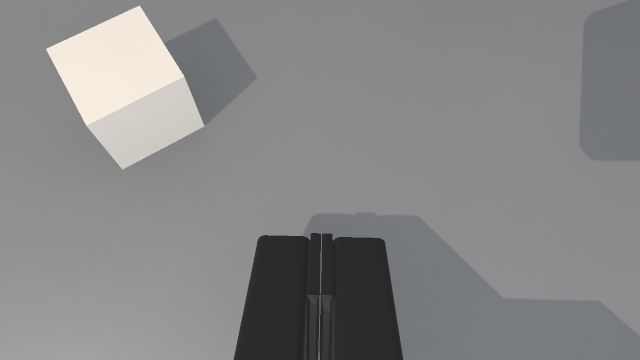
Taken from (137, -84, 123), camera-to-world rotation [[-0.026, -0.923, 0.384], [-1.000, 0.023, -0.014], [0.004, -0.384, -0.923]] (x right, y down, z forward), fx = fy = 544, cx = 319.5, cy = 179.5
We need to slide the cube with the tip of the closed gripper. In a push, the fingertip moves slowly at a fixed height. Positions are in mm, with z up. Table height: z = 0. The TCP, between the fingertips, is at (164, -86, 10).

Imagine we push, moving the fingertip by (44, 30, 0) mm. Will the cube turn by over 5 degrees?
Yes.

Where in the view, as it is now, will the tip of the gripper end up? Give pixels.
(190, 90)
